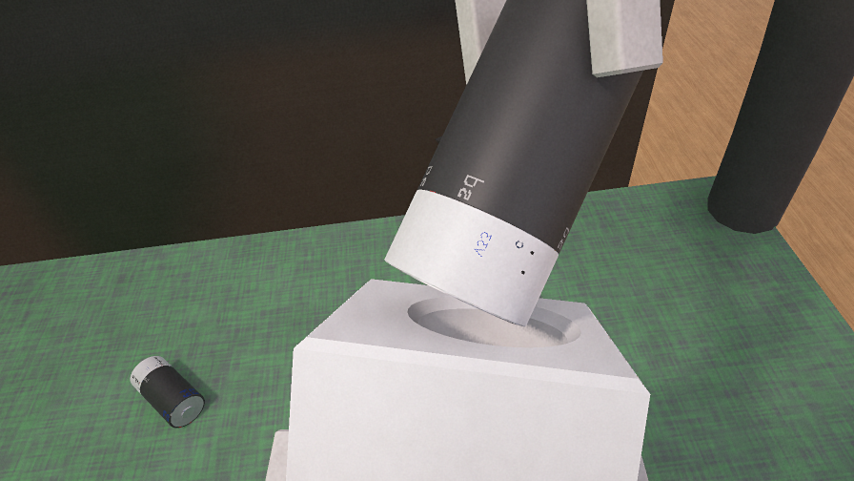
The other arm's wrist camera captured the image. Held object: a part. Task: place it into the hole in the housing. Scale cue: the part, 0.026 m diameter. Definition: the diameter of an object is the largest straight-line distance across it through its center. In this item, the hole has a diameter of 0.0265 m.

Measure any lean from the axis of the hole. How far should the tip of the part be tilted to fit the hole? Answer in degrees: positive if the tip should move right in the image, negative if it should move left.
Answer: +19°
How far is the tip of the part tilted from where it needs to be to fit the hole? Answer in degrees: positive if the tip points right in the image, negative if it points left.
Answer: -19°
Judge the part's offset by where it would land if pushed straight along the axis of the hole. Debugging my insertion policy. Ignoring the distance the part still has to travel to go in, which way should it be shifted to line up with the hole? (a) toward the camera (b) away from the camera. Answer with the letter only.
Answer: b
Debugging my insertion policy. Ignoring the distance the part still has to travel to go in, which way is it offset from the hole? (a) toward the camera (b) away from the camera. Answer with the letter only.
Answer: a
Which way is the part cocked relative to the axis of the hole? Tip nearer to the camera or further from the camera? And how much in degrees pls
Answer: Nearer, 12°
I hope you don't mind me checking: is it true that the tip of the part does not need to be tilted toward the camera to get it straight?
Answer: Yes
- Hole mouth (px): [492, 318]
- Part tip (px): [453, 294]
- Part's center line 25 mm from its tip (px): [515, 160]
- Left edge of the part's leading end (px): [384, 261]
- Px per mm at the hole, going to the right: 5.7
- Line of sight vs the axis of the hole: 75°
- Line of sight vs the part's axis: 88°
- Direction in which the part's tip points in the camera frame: [-0.42, 0.90, -0.03]
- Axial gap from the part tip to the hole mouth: 4.8 mm
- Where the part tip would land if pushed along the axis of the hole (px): [450, 321]
